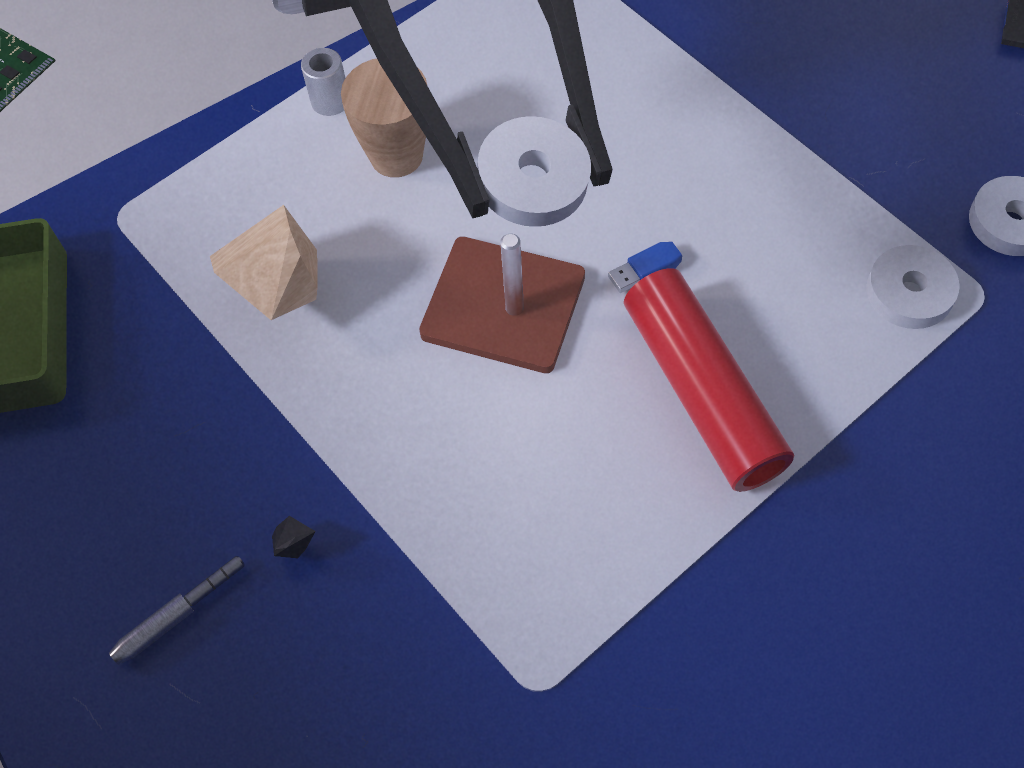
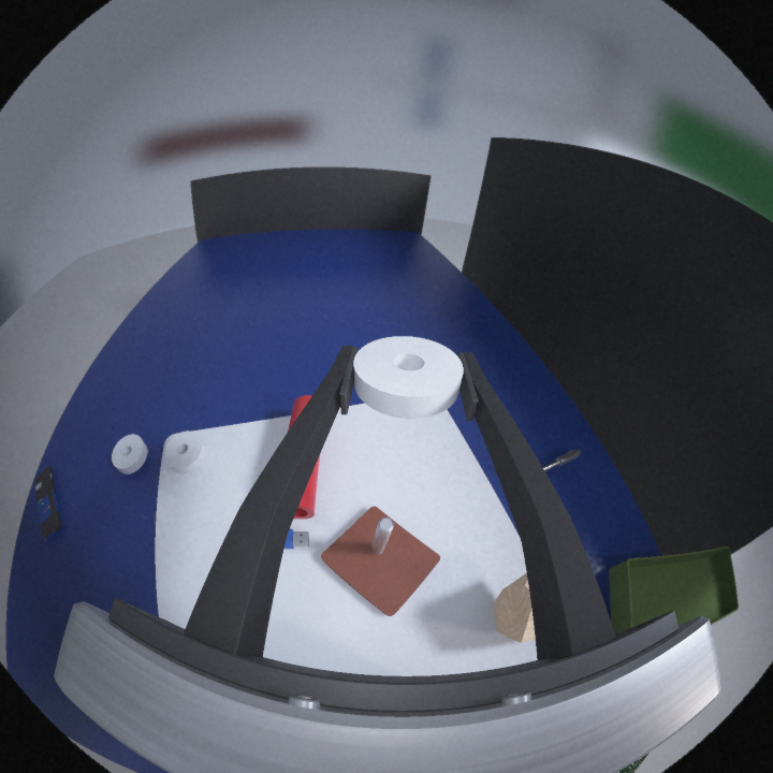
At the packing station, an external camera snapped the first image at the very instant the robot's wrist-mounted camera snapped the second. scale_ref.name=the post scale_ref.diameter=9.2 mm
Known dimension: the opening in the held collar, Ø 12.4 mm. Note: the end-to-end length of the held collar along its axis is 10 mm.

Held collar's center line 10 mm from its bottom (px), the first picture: [534, 164]
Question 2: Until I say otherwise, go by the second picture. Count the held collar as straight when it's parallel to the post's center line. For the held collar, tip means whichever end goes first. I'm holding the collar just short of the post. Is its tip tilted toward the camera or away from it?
Toward the camera.
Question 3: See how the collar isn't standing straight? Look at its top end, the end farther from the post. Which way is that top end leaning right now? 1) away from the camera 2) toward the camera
1
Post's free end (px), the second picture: [385, 524]
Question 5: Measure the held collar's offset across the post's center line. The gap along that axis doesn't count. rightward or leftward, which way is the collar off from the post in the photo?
leftward
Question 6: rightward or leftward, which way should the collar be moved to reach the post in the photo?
rightward
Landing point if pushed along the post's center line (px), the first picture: [536, 292]
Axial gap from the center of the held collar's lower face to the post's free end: 82.8 mm
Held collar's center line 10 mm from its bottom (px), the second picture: [408, 362]
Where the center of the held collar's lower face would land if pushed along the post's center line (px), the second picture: [385, 479]
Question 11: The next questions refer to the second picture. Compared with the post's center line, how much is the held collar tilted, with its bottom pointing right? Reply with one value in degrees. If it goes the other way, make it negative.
6
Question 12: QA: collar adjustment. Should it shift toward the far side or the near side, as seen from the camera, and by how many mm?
Near side, 29.5 mm
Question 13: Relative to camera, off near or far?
Far
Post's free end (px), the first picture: [510, 240]
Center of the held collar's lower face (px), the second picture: [407, 382]
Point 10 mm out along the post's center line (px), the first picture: [509, 227]
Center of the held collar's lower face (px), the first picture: [532, 178]
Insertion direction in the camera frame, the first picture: [0.04, 0.46, 0.88]
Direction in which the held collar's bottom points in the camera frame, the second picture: [-0.03, 0.79, 0.61]
